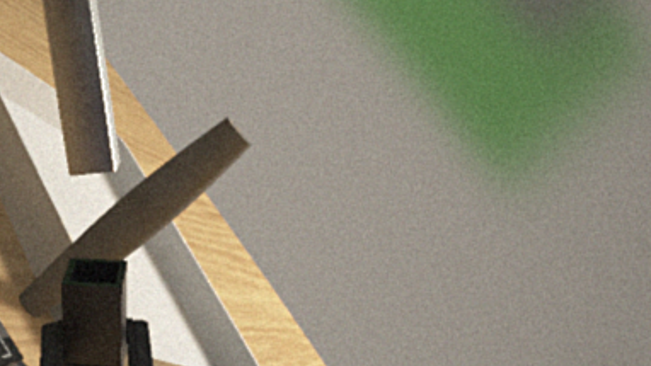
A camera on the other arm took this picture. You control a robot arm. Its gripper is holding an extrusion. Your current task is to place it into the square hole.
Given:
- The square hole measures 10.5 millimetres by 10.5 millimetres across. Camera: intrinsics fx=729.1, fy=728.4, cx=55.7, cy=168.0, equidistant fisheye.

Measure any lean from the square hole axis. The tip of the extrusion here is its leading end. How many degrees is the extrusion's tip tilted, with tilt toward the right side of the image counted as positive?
8°

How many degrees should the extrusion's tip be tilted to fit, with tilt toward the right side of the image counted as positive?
-8°

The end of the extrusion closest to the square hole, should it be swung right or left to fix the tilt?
It should be swung left.

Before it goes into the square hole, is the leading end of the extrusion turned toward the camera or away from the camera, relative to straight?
toward

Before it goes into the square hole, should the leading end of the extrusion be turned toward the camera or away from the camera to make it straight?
away
